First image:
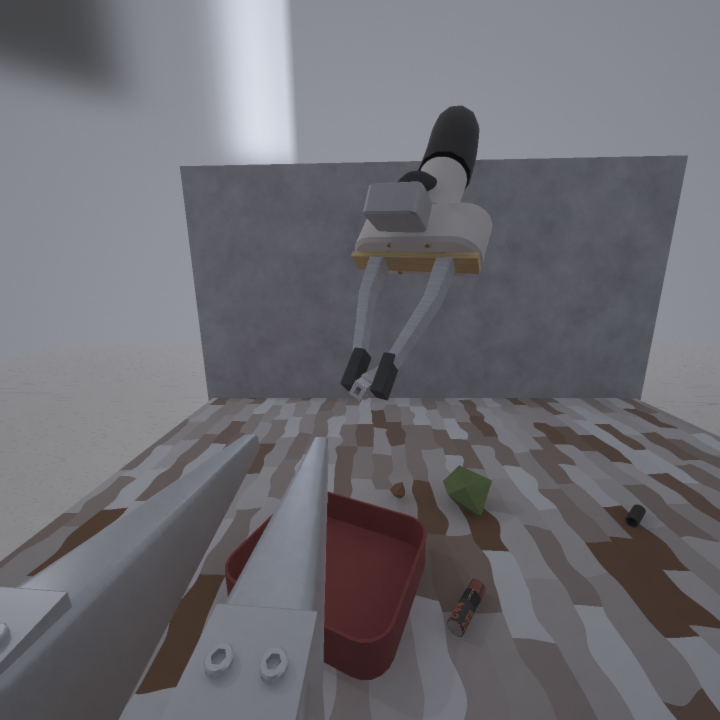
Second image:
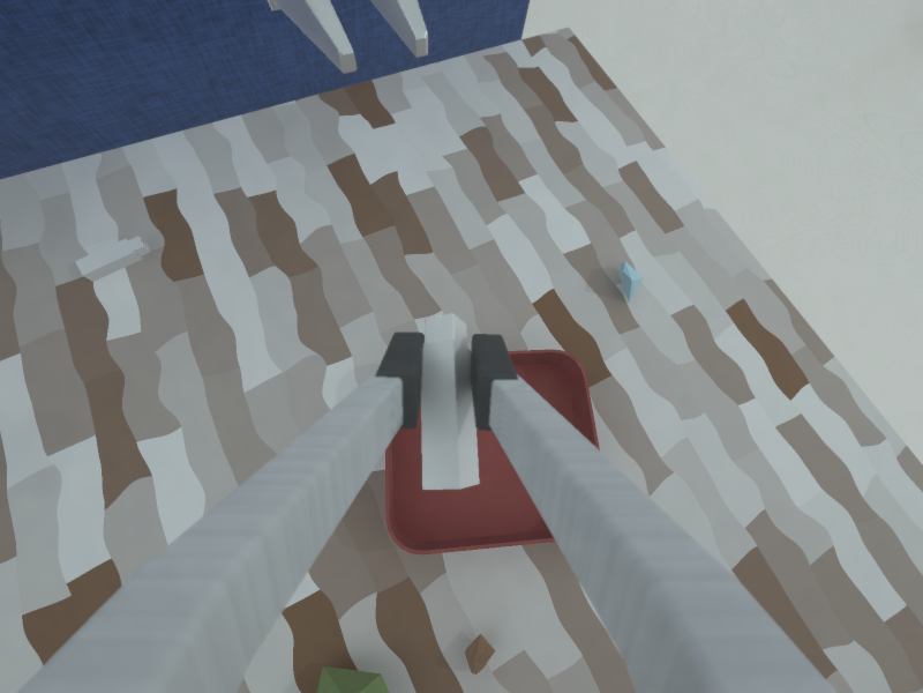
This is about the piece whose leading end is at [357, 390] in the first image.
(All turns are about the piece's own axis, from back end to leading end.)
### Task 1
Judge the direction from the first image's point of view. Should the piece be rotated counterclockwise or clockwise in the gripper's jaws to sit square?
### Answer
counterclockwise
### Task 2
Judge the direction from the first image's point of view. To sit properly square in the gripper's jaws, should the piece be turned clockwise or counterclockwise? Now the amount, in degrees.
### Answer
counterclockwise, 24 deg
